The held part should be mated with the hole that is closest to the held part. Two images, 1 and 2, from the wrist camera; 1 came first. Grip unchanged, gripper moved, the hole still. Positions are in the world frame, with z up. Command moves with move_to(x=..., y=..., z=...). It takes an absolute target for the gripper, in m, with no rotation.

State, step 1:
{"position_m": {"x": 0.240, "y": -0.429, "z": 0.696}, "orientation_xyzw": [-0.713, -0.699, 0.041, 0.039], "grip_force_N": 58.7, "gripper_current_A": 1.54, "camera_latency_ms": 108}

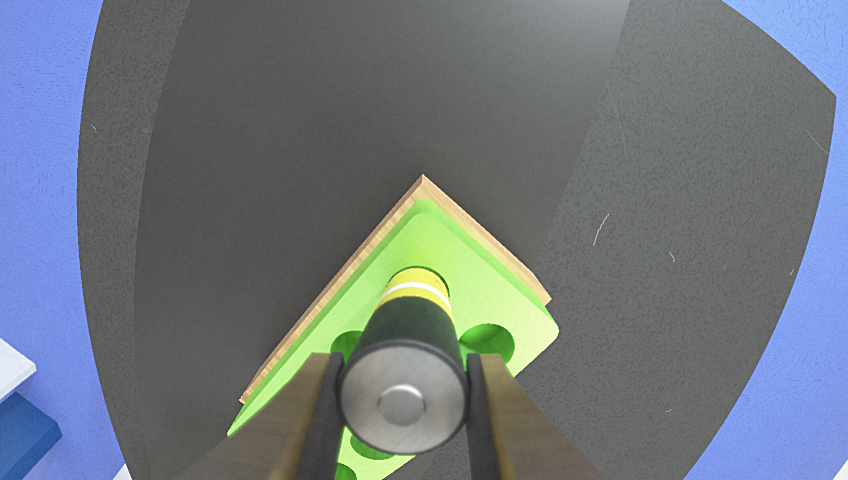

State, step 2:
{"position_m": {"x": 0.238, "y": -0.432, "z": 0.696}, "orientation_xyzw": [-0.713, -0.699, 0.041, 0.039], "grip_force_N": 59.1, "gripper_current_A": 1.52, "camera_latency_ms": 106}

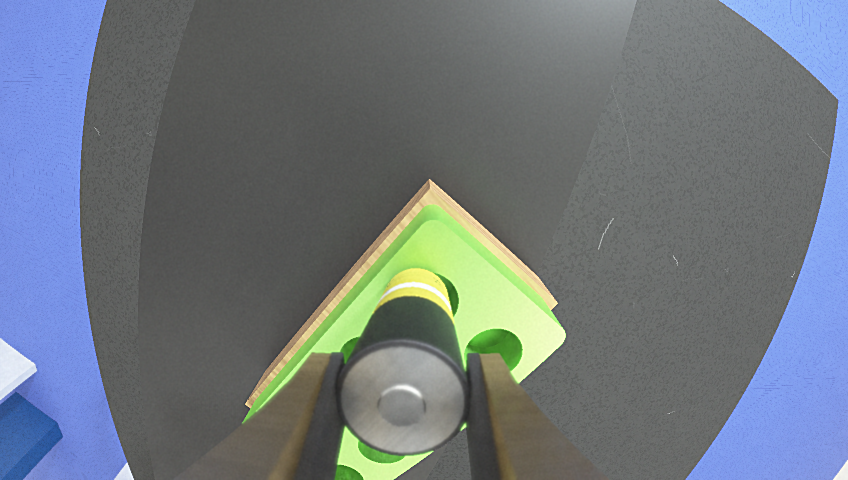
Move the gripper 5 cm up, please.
move_to(x=0.238, y=-0.432, z=0.746)
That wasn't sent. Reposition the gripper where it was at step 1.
move_to(x=0.240, y=-0.429, z=0.696)
